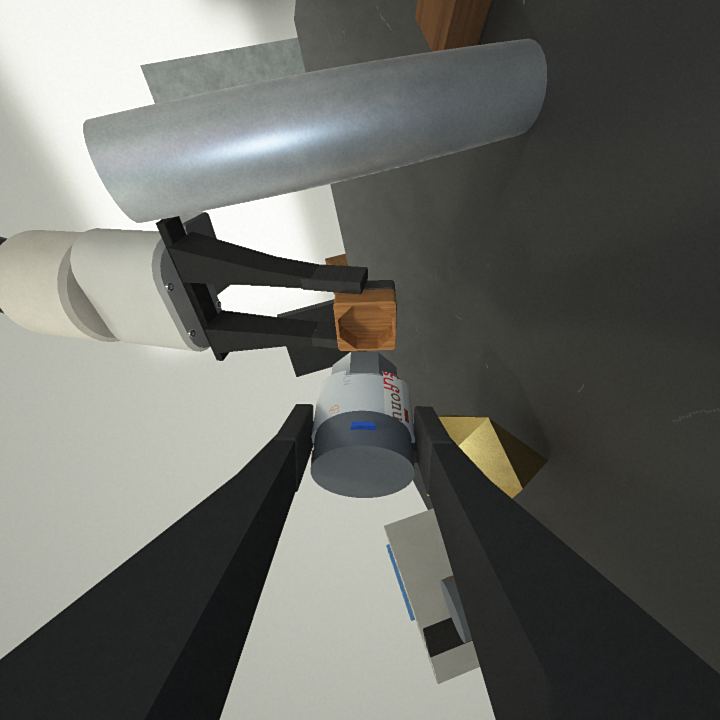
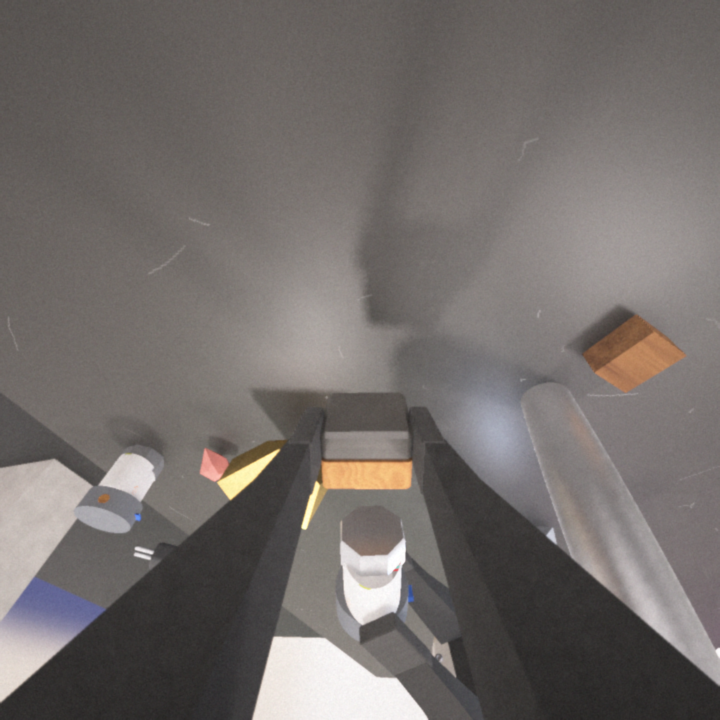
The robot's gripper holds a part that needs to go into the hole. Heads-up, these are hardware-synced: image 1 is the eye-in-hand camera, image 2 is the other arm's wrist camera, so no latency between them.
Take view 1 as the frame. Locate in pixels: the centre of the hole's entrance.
(366, 328)
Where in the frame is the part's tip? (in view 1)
(364, 373)
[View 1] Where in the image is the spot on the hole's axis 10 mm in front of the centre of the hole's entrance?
(365, 339)
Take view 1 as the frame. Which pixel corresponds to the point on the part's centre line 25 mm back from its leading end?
(363, 416)
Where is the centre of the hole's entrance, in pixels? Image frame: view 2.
(366, 460)
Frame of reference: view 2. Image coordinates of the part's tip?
(371, 528)
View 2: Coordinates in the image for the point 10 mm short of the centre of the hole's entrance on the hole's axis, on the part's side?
(366, 479)
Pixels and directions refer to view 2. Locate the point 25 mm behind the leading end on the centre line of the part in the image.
(371, 567)
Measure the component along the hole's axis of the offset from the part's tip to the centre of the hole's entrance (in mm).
37
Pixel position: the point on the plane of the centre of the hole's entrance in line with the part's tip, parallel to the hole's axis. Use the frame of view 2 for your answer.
(372, 461)
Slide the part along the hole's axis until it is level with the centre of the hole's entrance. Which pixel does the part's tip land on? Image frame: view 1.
(365, 324)
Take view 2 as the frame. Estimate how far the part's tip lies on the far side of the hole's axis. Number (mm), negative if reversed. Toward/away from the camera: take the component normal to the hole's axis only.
0
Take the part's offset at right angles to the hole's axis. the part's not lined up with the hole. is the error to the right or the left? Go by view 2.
to the right
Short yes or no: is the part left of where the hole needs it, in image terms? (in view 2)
No
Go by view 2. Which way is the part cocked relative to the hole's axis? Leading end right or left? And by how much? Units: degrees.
0°
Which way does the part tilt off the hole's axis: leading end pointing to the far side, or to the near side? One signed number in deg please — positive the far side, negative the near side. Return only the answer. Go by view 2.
0
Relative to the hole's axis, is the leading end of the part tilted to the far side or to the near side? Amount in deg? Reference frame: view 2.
0°
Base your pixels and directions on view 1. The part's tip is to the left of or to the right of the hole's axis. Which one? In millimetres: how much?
0 mm
